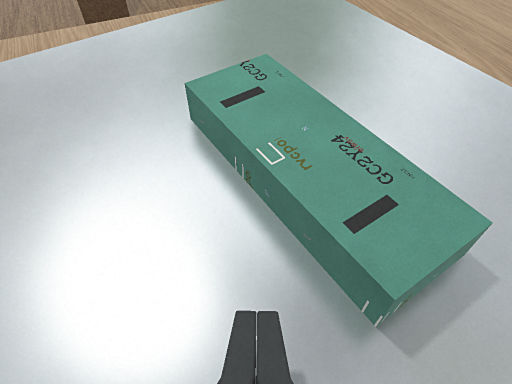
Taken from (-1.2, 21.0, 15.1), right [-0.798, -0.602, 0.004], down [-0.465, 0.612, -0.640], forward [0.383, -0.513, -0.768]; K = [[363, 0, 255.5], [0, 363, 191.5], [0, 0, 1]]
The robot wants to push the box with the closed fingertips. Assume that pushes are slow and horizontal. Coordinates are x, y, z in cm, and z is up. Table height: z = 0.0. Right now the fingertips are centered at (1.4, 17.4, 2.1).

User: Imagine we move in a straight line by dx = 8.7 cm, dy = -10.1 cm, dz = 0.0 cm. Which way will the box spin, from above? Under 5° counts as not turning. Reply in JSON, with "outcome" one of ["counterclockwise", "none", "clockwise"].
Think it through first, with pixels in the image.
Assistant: The push goes from (256, 330) to (241, 101).
In the image, it goes mostly up.
The center of mass is at (308, 159). Projected to the push's height, it's at (310, 149).
The push's line passes left of the center of mass.
Pushing up, left of the center of mass, turns it clockwise.
Answer: {"outcome": "clockwise"}

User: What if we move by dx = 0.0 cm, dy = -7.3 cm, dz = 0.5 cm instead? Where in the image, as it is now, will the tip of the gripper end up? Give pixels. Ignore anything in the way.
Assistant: (355, 194)

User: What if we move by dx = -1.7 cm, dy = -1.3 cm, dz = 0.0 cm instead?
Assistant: (318, 330)

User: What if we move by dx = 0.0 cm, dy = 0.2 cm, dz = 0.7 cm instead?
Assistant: (252, 328)
